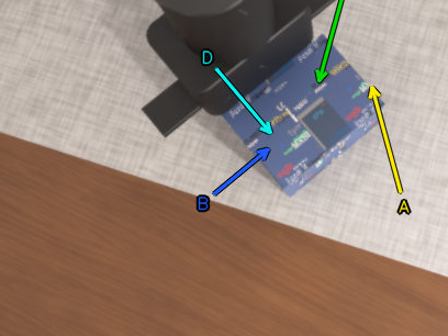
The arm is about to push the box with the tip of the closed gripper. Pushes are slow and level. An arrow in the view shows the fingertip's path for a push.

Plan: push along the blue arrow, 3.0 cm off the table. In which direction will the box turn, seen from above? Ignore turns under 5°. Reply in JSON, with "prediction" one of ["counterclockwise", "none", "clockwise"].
{"prediction": "none"}
